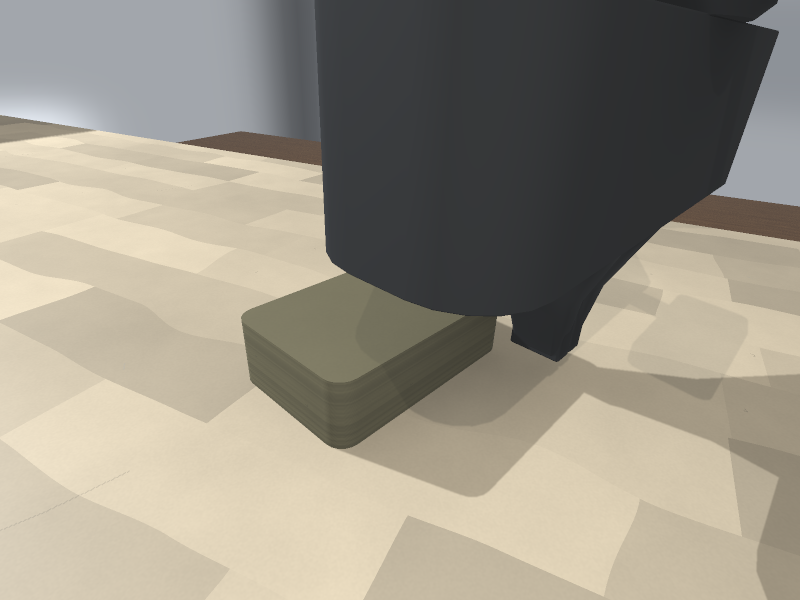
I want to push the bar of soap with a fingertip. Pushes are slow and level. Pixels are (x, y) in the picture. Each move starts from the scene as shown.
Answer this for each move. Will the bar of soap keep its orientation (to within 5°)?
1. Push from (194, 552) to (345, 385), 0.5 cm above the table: Yes.
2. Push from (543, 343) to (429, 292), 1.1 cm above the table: No.
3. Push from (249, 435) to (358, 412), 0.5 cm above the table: No.
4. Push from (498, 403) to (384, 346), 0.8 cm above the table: Yes.
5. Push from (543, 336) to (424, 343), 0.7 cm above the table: No.
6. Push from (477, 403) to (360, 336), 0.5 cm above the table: Yes.
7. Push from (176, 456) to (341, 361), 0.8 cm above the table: Yes.
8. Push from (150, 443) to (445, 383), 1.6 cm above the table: No.
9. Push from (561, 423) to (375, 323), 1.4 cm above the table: Yes.
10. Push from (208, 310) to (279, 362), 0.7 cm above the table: No.
